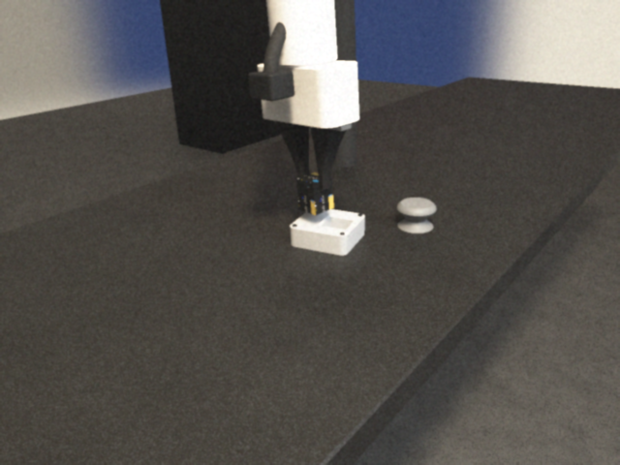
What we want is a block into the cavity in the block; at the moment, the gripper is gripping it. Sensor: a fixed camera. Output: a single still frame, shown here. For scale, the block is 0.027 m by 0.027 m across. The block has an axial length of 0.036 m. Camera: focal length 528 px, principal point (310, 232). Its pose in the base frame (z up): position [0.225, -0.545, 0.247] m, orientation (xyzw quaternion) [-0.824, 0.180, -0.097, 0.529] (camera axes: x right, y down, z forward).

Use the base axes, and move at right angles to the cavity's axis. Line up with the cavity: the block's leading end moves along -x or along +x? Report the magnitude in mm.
19 mm +x

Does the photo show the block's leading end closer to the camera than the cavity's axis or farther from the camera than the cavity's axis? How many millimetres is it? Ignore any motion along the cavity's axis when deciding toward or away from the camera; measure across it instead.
Can't tell exactly from this view: probably between 4 mm closer and 8 mm farther. I'd look again from closer, or from another side.

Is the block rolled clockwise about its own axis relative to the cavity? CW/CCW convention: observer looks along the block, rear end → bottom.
Yes

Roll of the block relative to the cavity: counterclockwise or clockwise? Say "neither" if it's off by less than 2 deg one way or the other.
Clockwise

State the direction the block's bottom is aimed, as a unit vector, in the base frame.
[0.03, -0.04, -1.00]

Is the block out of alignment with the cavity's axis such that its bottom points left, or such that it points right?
Right

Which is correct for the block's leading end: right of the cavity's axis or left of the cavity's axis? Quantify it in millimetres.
23 mm left

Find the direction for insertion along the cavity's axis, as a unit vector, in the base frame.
[0.00, 0.00, -1.00]
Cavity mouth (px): (337, 221)
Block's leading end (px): (316, 209)
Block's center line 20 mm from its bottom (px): (315, 191)
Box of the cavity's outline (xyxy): [319, 215, 354, 228]
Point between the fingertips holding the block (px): (314, 186)
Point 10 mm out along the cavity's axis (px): (337, 213)
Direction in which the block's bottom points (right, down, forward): [0.08, 0.91, 0.40]
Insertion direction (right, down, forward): [0.03, 0.91, 0.42]
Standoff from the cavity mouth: 14 mm
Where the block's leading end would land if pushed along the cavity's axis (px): (316, 221)
